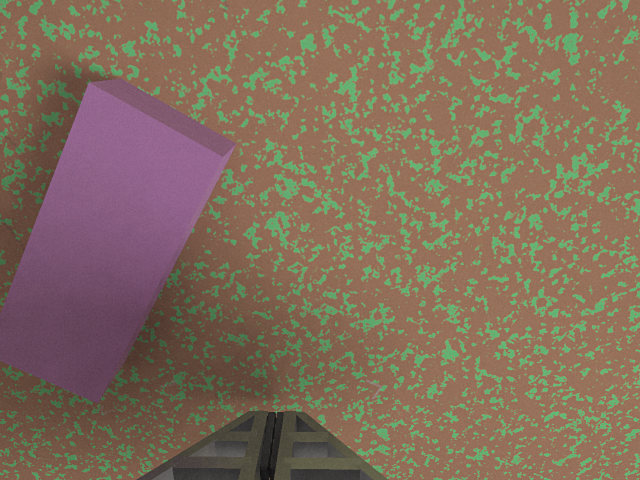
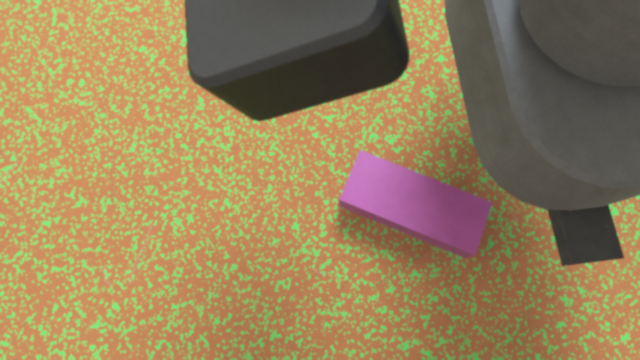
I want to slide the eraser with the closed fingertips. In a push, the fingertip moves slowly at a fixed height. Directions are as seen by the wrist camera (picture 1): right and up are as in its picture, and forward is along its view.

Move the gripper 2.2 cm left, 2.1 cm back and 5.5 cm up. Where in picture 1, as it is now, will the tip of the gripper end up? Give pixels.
(136, 141)

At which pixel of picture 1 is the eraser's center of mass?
(108, 250)

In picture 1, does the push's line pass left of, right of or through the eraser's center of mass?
Right of it

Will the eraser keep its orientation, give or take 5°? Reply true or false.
false
